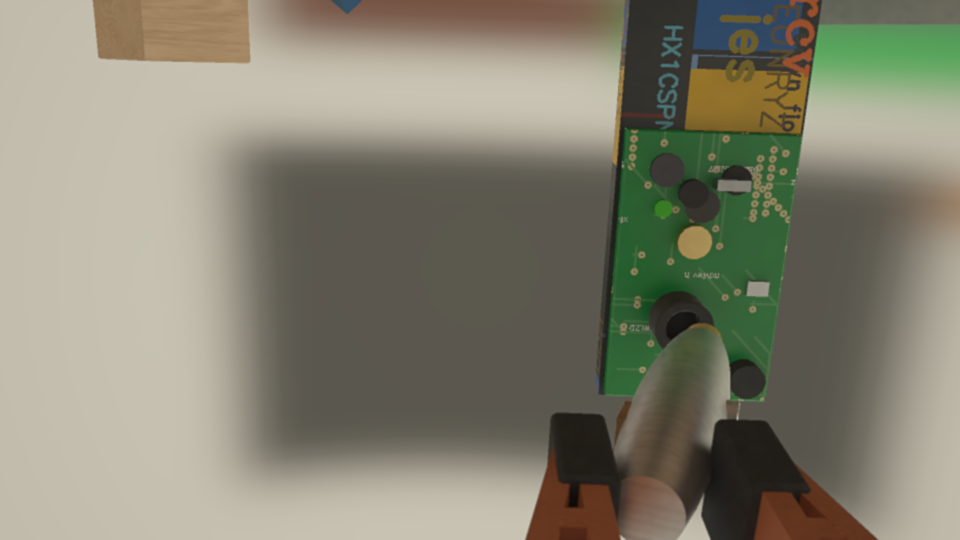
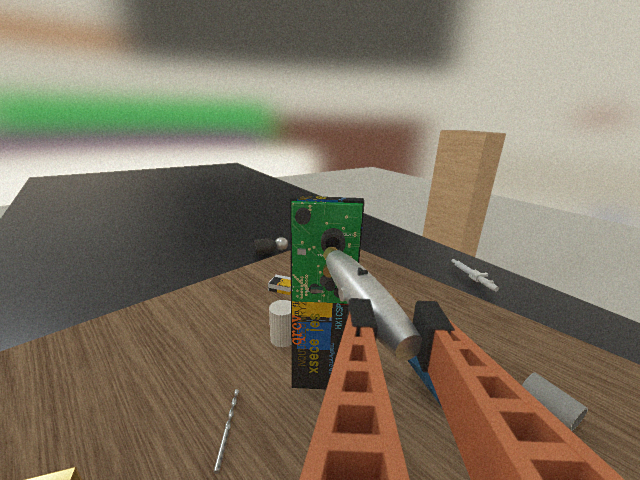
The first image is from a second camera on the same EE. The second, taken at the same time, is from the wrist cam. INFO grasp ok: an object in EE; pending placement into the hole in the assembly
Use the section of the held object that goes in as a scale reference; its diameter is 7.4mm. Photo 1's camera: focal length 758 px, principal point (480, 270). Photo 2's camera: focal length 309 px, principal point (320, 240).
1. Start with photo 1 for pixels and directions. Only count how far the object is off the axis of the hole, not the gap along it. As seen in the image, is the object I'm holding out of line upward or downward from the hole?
upward
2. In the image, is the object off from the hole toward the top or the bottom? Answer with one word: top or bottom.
top
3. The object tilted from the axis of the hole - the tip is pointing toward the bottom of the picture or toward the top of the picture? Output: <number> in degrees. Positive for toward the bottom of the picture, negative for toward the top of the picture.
+1
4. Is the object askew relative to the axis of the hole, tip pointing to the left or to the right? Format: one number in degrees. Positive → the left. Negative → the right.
-20
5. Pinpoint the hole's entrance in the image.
(685, 329)
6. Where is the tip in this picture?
(702, 340)
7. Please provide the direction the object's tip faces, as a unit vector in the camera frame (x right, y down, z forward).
[0.37, -0.23, 0.90]
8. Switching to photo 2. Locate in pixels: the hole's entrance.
(333, 244)
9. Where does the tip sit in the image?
(330, 253)
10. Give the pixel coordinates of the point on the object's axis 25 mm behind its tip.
(351, 279)
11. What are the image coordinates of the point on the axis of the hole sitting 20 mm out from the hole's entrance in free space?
(333, 262)
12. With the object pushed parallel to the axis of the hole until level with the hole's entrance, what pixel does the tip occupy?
(330, 246)
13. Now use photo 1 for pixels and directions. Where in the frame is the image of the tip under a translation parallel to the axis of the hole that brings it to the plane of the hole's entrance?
(692, 326)
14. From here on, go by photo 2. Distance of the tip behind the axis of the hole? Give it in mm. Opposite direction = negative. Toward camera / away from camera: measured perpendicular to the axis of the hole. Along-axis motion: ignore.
+0.7
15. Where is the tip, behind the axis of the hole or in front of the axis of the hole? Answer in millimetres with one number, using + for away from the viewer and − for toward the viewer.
+0.7
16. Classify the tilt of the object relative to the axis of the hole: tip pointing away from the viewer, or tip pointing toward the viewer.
toward
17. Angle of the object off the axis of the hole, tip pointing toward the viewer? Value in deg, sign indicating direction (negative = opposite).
+2
